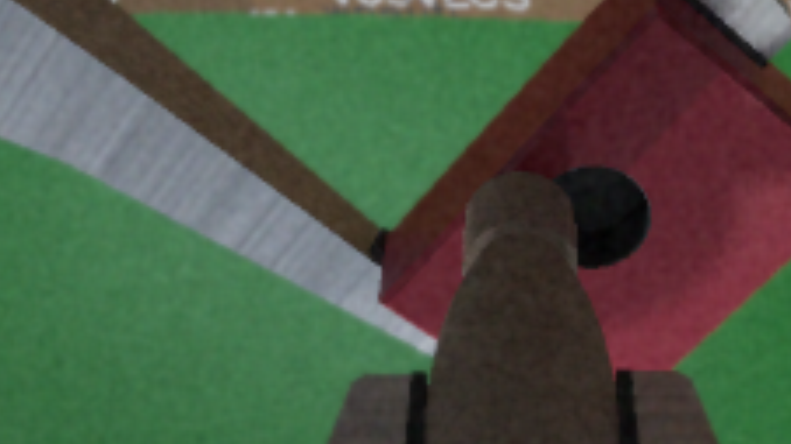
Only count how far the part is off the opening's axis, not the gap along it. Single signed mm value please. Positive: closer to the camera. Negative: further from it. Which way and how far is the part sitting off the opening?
1.1
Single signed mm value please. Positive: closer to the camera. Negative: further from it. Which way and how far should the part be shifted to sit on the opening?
-1.1
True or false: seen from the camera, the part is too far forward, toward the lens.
True
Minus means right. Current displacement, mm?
7.8 mm
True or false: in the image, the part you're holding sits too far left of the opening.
True
